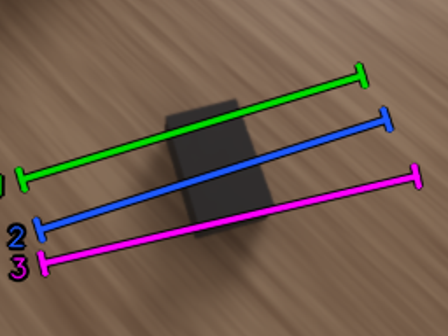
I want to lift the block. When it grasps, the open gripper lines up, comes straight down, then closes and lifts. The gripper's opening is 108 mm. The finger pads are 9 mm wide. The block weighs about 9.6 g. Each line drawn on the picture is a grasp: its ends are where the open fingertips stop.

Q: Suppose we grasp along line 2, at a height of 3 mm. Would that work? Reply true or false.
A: true
